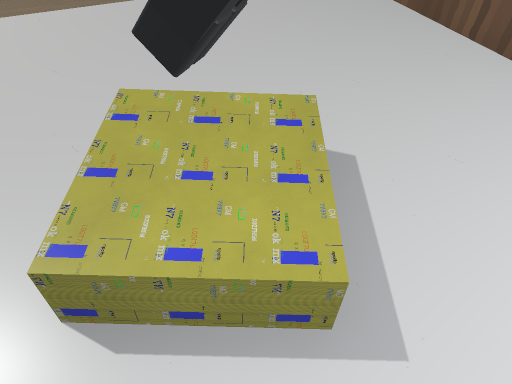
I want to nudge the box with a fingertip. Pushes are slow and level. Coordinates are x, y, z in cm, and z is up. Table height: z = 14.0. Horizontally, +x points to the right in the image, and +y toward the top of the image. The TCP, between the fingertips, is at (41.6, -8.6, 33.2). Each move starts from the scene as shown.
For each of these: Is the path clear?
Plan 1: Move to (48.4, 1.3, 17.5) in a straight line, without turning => No.
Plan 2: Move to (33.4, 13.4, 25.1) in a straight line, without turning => Yes.
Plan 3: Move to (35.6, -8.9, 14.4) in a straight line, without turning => No.
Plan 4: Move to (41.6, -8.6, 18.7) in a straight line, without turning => No.
